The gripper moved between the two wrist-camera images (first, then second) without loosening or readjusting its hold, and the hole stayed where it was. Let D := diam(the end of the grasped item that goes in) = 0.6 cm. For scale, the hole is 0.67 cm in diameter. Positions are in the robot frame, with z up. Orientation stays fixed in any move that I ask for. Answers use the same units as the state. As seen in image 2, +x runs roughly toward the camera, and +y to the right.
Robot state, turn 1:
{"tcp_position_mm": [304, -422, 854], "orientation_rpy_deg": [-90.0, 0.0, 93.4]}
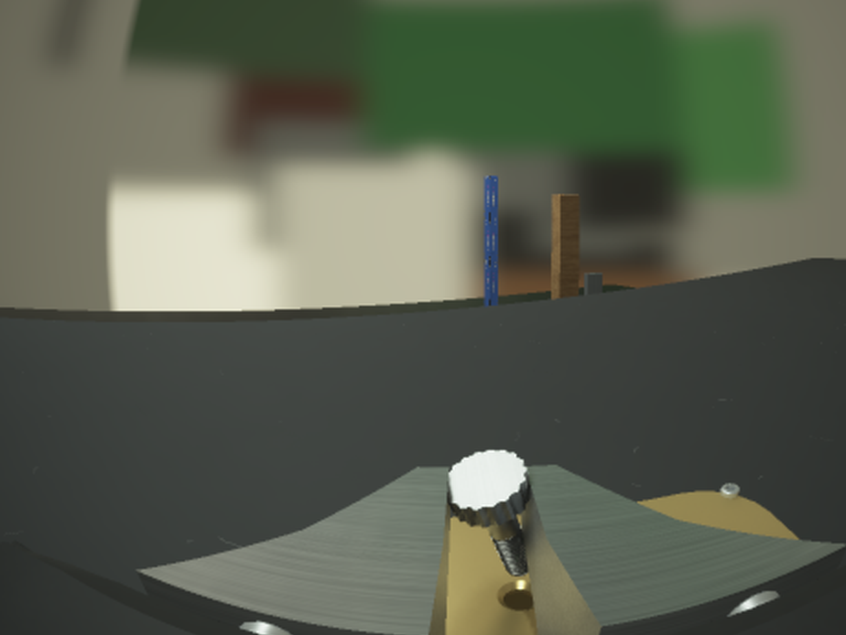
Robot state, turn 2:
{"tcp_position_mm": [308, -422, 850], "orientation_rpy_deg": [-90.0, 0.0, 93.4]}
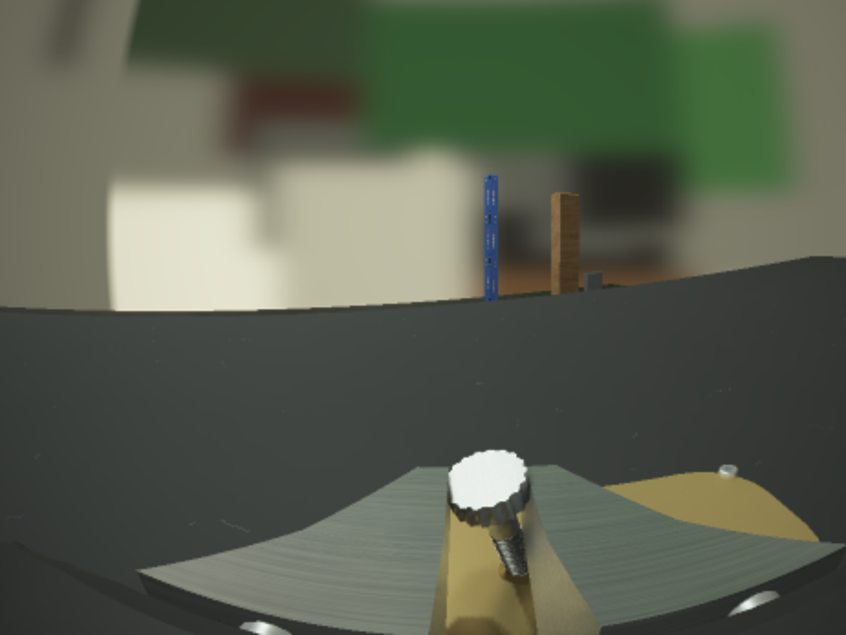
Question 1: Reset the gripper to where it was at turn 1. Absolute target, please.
[304, -422, 854]
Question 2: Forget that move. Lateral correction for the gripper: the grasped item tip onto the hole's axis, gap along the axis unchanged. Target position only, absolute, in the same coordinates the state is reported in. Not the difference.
[306, -422, 850]
